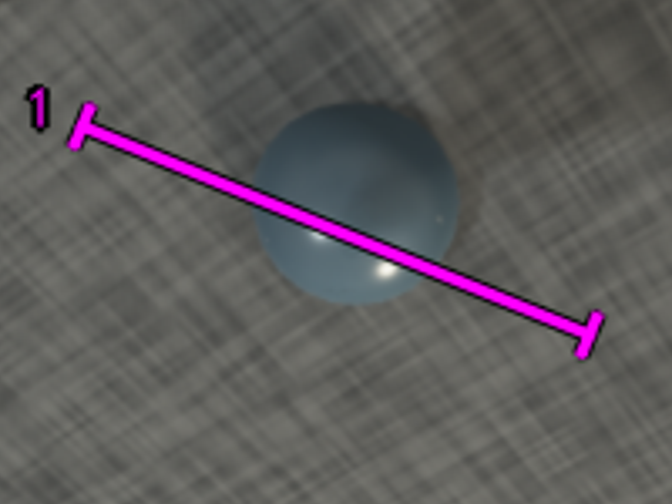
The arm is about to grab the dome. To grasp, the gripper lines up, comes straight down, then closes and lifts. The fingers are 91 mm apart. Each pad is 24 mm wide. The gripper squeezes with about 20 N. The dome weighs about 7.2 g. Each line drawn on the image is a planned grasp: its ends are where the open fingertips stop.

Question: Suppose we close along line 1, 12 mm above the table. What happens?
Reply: It slips out of the fingers as they lift.
